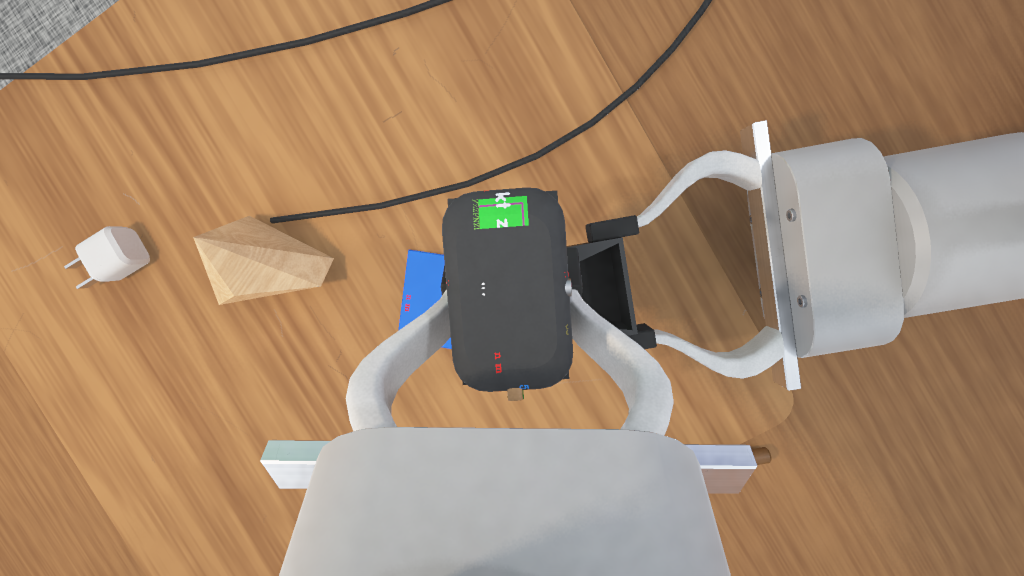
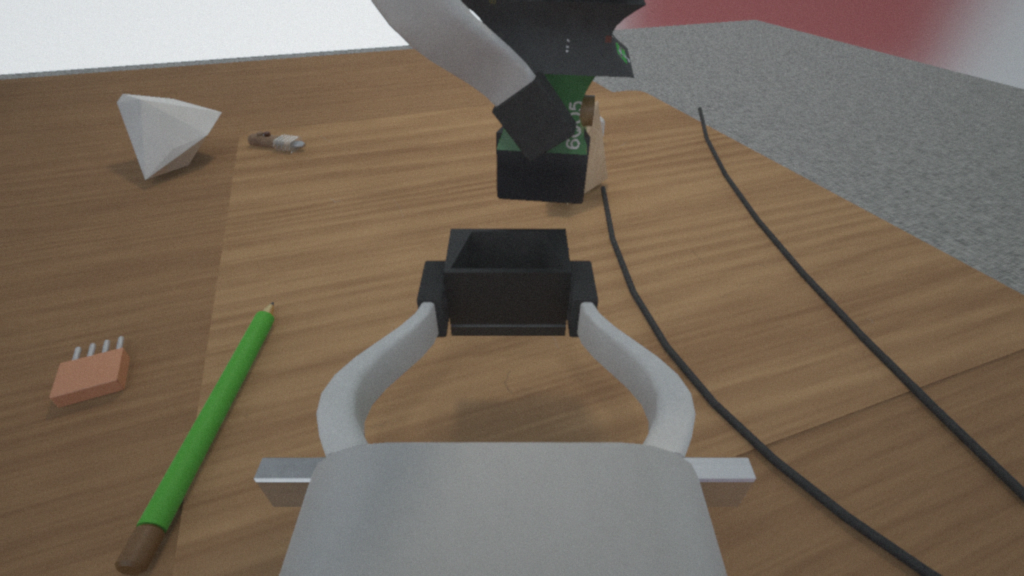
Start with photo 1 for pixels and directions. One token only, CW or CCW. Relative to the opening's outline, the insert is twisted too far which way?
CW

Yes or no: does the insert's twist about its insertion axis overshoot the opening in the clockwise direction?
Yes

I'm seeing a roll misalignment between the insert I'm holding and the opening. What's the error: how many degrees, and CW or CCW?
6° CW

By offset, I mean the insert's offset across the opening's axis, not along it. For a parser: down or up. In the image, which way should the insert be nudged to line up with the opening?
down

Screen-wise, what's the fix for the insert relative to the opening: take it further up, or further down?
Take it further down on the screen.

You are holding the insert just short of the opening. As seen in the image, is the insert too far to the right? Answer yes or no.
No

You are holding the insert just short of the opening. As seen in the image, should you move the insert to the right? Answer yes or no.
Yes
